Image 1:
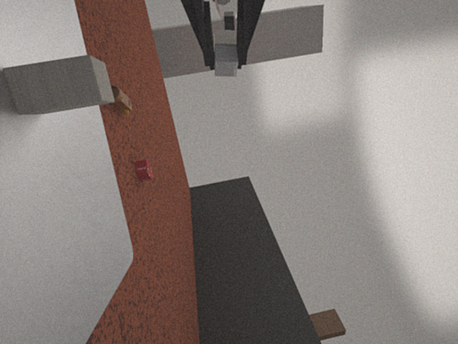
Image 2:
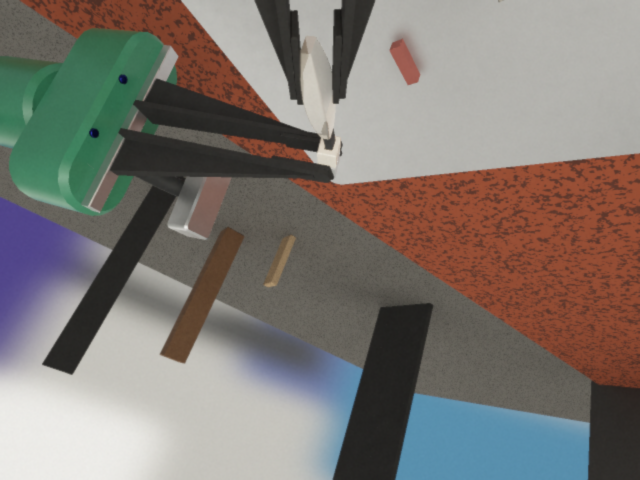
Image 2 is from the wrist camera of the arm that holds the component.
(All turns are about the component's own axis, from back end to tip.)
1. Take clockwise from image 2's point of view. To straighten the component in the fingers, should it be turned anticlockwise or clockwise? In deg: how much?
Anticlockwise, 17°
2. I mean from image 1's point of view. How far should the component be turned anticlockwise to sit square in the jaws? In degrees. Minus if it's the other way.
-17
